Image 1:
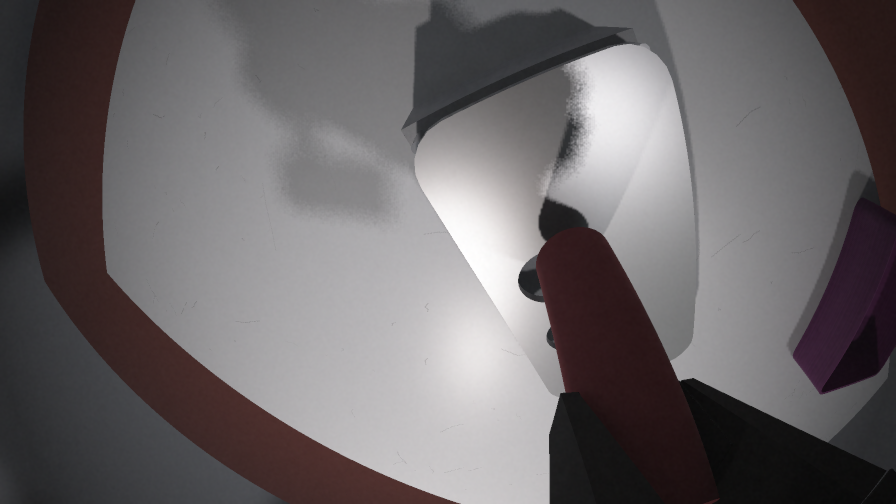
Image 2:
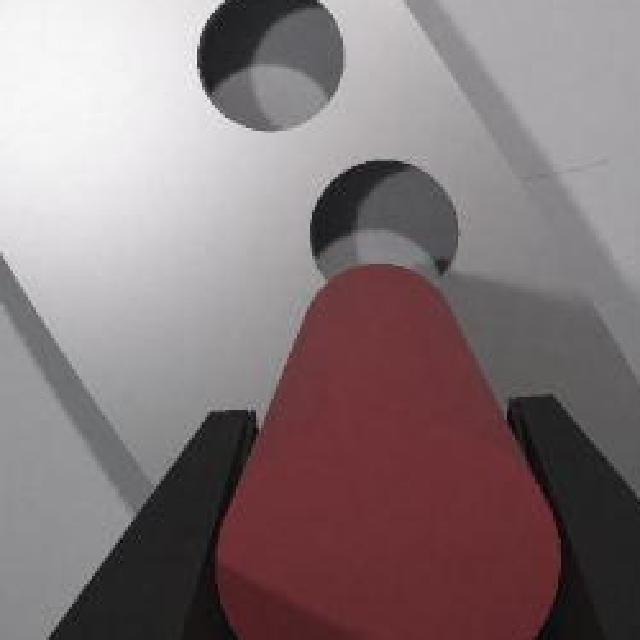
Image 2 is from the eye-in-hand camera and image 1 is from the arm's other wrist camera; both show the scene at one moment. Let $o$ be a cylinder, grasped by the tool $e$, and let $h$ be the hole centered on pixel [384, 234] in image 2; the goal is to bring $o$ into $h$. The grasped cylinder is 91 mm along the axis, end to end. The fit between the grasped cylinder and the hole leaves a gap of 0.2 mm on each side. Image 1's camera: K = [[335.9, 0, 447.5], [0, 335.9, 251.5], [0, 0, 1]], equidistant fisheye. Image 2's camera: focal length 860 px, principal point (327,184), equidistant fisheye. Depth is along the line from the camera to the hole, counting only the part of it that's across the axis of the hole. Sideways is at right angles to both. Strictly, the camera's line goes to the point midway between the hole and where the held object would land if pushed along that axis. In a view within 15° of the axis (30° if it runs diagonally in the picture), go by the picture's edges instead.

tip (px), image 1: (573,260)
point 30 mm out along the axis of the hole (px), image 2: (387,252)
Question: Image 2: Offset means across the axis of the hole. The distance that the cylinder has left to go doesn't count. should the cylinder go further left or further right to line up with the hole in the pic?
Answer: further right
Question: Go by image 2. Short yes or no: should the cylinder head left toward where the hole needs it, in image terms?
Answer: No
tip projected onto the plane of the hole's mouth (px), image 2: (378,327)
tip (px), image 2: (379,340)
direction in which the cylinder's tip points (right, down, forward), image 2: [0.05, -0.04, 1.00]
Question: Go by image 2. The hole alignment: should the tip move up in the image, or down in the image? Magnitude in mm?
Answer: up, 19 mm
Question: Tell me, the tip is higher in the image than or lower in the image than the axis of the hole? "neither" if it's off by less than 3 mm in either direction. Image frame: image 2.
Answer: lower
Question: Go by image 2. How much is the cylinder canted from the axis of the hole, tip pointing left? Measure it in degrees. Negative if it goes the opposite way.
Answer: 0.0
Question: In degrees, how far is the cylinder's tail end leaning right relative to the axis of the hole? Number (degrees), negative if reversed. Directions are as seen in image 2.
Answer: 0.0
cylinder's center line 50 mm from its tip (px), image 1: (616,374)
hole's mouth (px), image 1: (551,277)
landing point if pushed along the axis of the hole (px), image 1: (565,242)
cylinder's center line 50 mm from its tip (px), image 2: (382,425)
